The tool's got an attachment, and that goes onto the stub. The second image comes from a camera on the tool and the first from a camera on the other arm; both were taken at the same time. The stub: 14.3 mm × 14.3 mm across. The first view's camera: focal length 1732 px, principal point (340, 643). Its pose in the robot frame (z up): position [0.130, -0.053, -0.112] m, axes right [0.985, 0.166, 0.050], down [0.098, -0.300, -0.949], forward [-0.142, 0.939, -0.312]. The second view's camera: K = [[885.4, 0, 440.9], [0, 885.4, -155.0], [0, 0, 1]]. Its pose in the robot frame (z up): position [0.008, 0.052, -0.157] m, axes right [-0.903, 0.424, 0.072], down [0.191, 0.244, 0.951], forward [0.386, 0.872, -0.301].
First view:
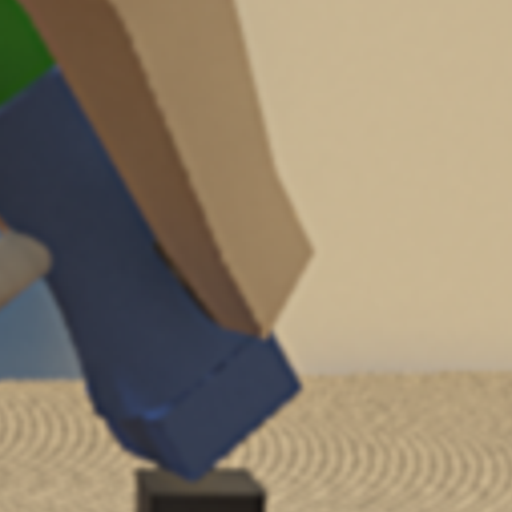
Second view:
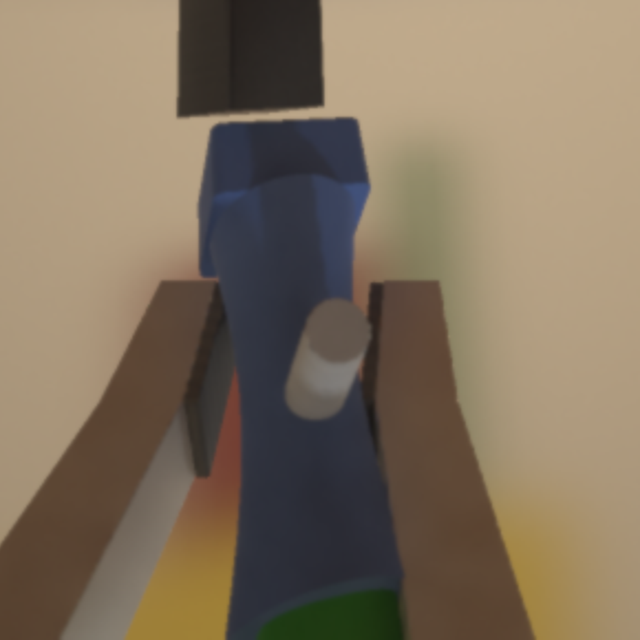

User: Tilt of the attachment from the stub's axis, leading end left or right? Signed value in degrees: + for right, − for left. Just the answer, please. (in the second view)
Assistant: -4
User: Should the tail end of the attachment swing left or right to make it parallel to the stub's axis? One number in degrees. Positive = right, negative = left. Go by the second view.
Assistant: -4
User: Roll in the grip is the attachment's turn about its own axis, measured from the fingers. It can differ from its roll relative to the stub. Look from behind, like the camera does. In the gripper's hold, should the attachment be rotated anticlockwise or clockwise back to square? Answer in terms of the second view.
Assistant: It should be rotated anticlockwise by 15 degrees.
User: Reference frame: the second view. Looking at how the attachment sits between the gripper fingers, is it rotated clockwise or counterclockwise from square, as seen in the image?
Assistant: Clockwise
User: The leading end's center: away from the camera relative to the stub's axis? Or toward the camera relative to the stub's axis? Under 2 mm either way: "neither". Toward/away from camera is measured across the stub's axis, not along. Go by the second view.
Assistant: Away
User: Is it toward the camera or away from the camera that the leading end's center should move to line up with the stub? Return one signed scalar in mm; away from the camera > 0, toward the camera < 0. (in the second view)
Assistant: -4
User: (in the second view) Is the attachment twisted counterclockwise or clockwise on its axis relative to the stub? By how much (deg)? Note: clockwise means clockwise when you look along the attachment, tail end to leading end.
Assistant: Counterclockwise, 21°
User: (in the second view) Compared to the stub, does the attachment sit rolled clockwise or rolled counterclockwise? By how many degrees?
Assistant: Counterclockwise, 21°
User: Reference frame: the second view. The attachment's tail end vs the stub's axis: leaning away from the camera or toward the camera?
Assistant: Toward
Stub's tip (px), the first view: (200, 480)
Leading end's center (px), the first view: (211, 419)
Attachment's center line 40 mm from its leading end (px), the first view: (47, 143)
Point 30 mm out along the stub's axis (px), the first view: (206, 230)
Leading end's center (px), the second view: (277, 162)
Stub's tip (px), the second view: (250, 112)
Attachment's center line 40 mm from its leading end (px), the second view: (312, 518)
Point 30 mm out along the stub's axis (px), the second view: (252, 373)
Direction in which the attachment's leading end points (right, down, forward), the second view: [-0.23, -0.60, 0.76]
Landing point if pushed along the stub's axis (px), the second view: (276, 111)
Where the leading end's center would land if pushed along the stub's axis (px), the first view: (210, 470)
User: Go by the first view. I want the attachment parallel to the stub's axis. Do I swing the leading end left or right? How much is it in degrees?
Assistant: Left, 28°
